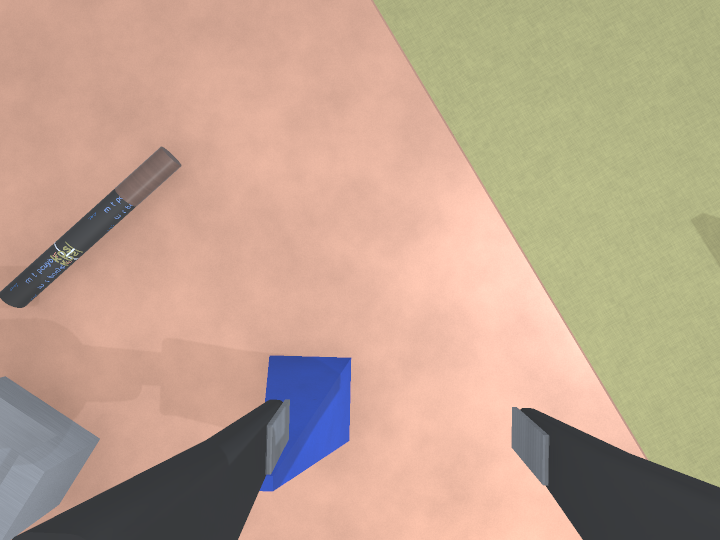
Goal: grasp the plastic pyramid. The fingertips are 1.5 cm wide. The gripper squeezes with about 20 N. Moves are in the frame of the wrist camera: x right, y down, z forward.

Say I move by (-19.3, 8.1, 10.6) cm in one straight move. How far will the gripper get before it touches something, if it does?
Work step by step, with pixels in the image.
Path of the gripper's tip: (399, 423) to (84, 481)
Height above the table: 11.0 cm to 0.7 cm
After 9.7 cm, a finger hits the plastic pyramid at (308, 467).
Answer: About 9.7 cm
